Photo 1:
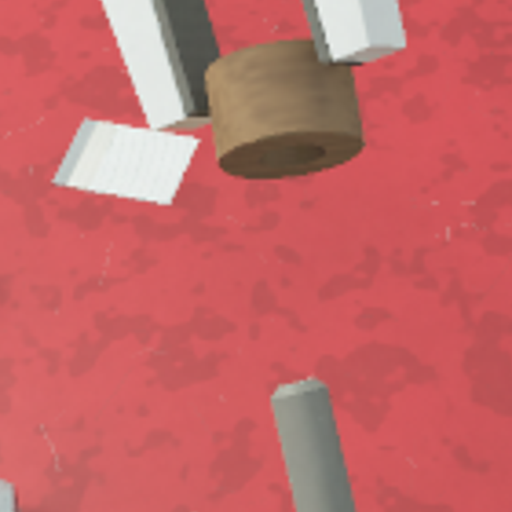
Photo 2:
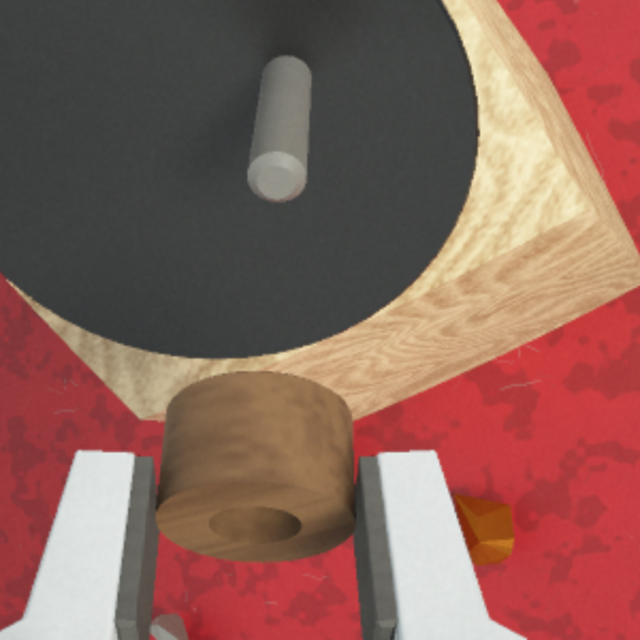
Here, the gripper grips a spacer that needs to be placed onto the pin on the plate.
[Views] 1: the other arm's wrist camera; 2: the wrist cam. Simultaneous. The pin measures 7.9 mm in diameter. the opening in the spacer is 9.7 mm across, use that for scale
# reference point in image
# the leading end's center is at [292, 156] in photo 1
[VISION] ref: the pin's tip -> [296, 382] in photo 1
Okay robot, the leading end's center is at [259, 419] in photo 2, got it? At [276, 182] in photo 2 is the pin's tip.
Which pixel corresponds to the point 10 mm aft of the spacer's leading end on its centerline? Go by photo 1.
[281, 89]

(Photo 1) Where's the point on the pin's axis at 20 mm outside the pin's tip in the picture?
[263, 237]

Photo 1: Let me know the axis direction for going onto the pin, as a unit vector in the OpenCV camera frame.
[0.23, 0.97, -0.04]

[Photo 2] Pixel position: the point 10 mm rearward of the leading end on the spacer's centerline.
[256, 497]

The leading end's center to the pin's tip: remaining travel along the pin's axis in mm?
30.7 mm

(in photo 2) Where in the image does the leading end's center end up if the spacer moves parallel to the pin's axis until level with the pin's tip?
[274, 260]

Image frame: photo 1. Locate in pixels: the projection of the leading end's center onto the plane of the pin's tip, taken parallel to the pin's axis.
[341, 369]

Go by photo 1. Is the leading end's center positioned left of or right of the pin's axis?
right

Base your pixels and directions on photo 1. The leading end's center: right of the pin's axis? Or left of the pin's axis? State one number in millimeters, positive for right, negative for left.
+6.3

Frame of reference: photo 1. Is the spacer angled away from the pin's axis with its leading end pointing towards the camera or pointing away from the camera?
towards

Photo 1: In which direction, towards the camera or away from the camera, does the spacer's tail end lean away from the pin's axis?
away

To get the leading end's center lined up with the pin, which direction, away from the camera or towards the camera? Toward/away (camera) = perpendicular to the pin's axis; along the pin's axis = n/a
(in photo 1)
towards

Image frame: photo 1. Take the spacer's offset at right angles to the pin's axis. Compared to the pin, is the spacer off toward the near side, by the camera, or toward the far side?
Toward the far side, 11.2 mm.
